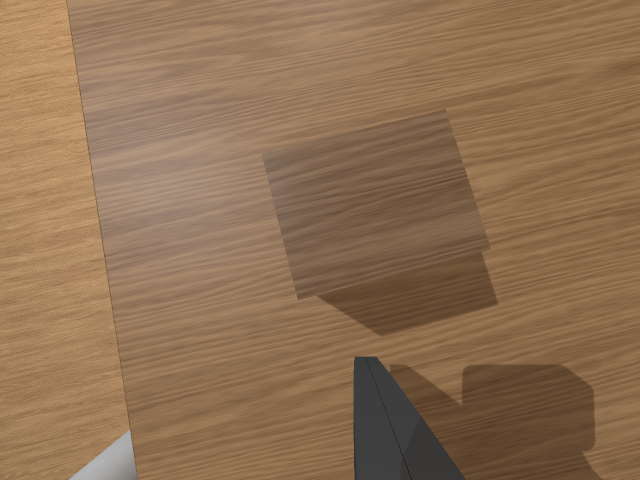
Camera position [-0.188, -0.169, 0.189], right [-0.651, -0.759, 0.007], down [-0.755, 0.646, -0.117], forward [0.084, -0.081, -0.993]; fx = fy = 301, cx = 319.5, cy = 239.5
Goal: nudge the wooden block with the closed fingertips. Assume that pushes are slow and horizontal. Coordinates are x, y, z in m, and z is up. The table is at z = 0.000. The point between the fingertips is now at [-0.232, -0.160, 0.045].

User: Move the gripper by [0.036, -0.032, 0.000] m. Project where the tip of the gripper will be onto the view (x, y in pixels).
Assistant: [364, 255]

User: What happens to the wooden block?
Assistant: It slides along with almost no turn.

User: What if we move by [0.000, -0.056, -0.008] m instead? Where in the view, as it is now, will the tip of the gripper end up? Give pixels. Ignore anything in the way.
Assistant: [445, 280]

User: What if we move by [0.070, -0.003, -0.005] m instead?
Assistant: [274, 241]

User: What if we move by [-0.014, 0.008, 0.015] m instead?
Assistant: [379, 411]

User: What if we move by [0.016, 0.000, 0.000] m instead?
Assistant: [341, 333]

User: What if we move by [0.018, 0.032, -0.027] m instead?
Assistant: [290, 360]

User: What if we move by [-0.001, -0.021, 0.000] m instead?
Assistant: [400, 330]
